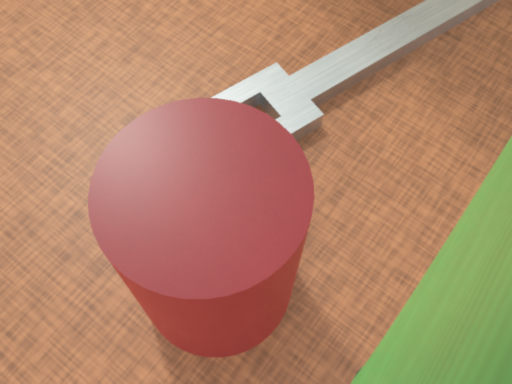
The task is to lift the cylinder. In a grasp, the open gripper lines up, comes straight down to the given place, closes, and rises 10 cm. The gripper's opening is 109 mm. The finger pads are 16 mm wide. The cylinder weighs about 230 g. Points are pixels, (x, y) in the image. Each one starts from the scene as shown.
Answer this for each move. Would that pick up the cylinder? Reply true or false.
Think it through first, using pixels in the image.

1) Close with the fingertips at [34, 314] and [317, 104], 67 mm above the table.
Way in: clear.
The fingers overlap it by 17 mm from their tips.
Width at the pads: 61 mm
Once gripped, the pads press on it head-on.
Weight: about 230 g
Center of mass: [211, 244], 7 mm horizontally from the middle of where it's gripped
The pads can hold that.
Answer: true

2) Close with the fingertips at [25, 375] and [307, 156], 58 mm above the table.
Way in: clear.
The fingers overlap it by 27 mm from their tips.
Width at the pads: 61 mm
Once gripped, the pads press on it head-on.
Weight: about 230 g
Center of mass: [211, 244], 2 mm horizontally from the middle of where it's gripped
The pads can hold that.
Answer: true
